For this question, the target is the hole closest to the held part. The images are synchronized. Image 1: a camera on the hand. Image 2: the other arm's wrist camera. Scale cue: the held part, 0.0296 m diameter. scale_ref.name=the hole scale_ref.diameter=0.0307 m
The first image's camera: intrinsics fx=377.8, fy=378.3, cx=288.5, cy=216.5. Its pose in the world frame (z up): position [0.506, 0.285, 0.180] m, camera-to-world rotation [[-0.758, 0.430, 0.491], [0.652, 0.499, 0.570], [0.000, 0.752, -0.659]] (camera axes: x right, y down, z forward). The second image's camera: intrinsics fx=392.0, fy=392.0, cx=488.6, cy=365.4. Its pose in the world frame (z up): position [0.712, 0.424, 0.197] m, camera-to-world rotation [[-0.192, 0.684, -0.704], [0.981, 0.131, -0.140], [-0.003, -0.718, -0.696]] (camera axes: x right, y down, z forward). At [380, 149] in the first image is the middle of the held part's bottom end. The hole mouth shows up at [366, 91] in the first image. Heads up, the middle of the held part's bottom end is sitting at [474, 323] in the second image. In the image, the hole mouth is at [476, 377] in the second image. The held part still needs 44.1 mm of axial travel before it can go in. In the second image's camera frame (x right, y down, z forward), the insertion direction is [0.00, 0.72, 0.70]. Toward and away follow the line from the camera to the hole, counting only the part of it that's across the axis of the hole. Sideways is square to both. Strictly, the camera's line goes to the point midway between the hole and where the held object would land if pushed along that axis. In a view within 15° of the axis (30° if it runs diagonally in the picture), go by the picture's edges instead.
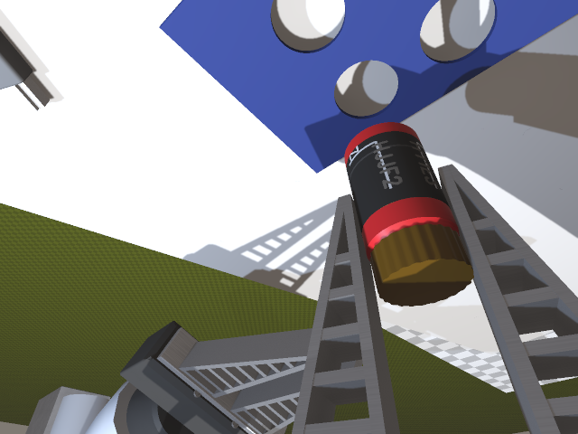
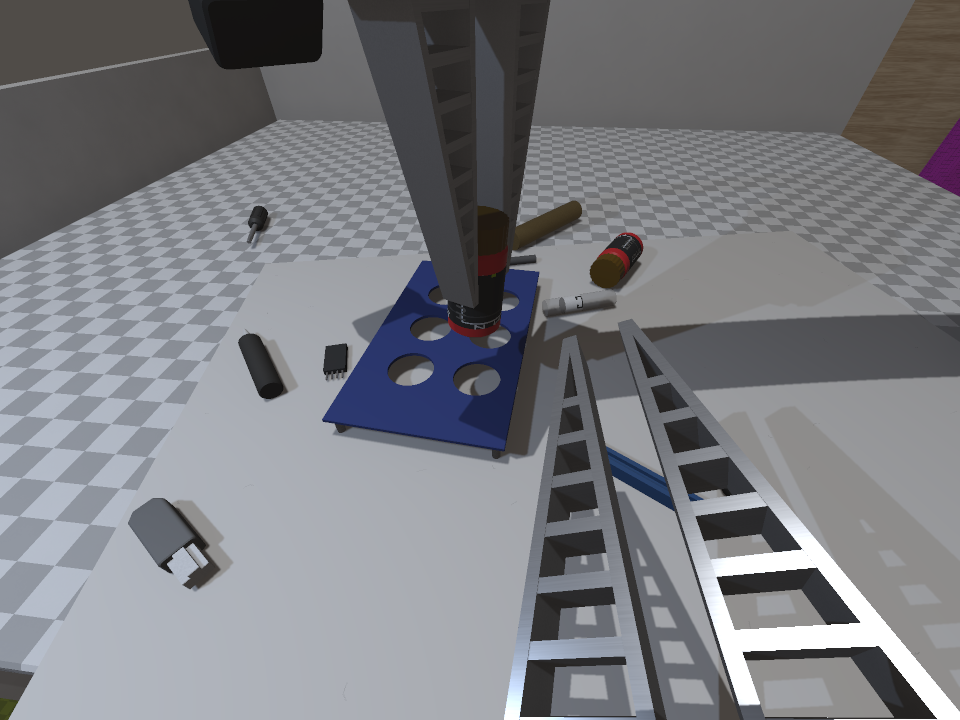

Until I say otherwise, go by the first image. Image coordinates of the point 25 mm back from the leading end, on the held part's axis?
[395, 195]
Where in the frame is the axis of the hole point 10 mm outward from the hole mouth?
[369, 103]
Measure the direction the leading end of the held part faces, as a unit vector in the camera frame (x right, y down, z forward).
[-0.06, -0.77, 0.64]
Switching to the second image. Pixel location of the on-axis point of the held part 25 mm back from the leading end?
[475, 285]
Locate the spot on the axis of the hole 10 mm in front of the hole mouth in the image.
[476, 366]
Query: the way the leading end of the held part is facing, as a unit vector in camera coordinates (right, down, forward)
[-0.07, 0.73, 0.68]
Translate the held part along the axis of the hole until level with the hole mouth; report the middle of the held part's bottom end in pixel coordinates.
[476, 377]
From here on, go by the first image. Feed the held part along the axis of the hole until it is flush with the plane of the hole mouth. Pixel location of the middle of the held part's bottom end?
[365, 90]
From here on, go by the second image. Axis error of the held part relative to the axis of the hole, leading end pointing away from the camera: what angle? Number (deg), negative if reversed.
-1
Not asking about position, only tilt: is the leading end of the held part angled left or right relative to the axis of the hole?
left
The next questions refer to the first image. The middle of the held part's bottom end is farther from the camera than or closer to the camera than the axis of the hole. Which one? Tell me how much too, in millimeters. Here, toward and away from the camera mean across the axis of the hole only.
0.4 mm closer
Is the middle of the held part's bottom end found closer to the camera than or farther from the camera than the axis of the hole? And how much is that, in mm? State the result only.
0.4 mm closer
